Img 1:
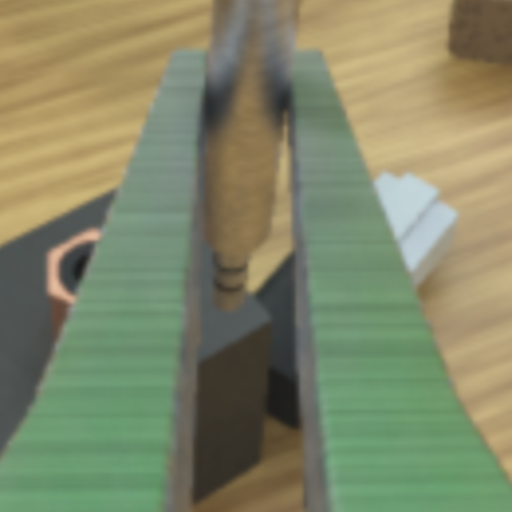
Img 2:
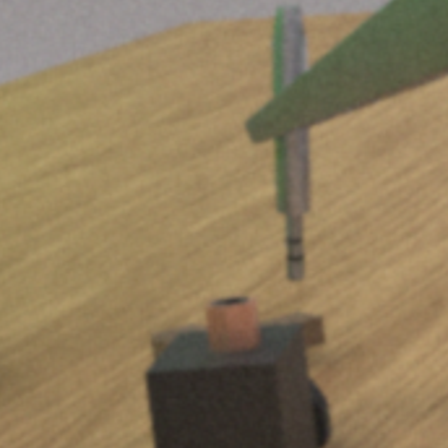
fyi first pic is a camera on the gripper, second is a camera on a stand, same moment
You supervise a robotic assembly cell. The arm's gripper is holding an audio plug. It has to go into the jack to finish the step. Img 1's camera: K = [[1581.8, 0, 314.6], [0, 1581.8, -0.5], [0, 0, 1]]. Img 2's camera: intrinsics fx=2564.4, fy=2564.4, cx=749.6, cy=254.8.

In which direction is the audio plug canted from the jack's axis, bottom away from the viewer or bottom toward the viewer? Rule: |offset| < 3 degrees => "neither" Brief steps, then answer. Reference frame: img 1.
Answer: If it were straight, the audio plug would be seen about 35° from end-on
It's seen about 30° from end-on
Its upper end leans 35 - 30 = 5° toward the viewer, so its bottom points away from the viewer
Answer: Away
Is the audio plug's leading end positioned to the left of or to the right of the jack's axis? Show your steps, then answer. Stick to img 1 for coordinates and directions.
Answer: Bottom at (227, 298), jack at (93, 269)
Gap along the axis ≈ 1.5 mm
Pushed straight in, it lands at (227, 307)
Its miss has a component of 133.2 px to the right
Scale that way ≈ 9.88 px/mm
Offset = 133.2 / 9.88 = 13.5 mm
Answer: Right
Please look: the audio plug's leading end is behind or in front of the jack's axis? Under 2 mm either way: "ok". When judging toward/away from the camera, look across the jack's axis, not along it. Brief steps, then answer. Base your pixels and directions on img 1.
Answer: Img 1: bottom at (227, 298), jack at (93, 269)
Img 2: bottom at (295, 279), jack at (230, 301)
Let g be the gap along the axis, d the offset away from img 1's camera, and s the offset to the right in img 1
s ≈ 13.5 mm
In img 1 it looks -3.9 mm out along the axis: 0.59 g + 0.8 d - 0.06 s = -3.9
In img 2 it looks 2.7 mm out along the axis: 0.98 g + 0.15 d + 0.15 s = 2.7
Solving: g = 1.4 mm, d = -4.9 mm
Answer: In front
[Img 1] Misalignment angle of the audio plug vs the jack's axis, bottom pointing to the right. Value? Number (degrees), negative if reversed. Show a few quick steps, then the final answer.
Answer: Bottom at (227, 298)
30 mm back along its center line: (244, 123)
If it were straight, that would be at (236, 96)
The difference has a component of 6.7 px to the right
At about 11.54 px/mm, that's 6.7 / 11.54 = 0.6 mm
Its upper end leans asin(0.6 / 30) = 1° that way, so its bottom points to the left
Answer: -1
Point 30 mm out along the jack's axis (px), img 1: (82, 68)
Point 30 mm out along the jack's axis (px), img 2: (211, 149)
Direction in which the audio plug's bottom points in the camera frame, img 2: [-0.02, 0.97, 0.25]
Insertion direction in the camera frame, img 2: [0.08, 0.97, 0.21]
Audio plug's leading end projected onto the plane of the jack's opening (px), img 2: (296, 287)
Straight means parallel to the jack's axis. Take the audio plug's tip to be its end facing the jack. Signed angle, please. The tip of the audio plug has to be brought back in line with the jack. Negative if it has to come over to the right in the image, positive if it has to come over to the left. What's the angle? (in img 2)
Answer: -5°
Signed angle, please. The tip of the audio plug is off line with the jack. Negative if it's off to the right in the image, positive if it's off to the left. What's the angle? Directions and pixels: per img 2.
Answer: 5°
